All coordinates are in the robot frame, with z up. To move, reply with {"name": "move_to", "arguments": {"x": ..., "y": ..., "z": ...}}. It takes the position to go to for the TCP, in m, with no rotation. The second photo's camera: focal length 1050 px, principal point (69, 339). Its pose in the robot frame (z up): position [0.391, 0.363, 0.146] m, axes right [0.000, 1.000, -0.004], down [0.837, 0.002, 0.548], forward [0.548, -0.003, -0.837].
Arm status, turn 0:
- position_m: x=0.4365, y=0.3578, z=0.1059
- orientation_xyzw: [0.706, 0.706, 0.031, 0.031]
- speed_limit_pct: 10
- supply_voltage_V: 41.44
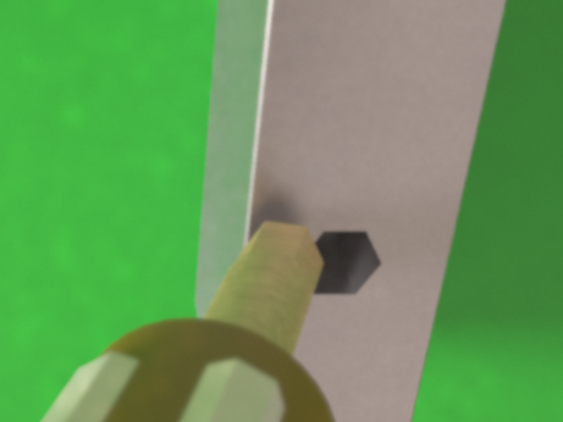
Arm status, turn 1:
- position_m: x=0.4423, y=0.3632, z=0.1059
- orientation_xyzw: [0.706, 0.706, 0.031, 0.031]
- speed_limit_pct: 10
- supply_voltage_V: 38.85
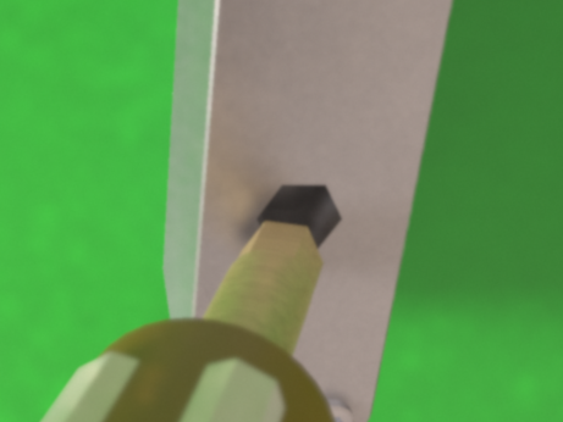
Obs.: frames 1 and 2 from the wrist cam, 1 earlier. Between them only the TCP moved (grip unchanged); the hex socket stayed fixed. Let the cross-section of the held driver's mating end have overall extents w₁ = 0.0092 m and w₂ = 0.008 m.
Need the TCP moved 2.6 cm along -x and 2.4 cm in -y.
{"name": "move_to", "arguments": {"x": 0.4163, "y": 0.3392, "z": 0.1059}}
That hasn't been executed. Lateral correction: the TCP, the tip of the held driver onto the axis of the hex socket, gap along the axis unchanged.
{"name": "move_to", "arguments": {"x": 0.4396, "y": 0.3654, "z": 0.1059}}
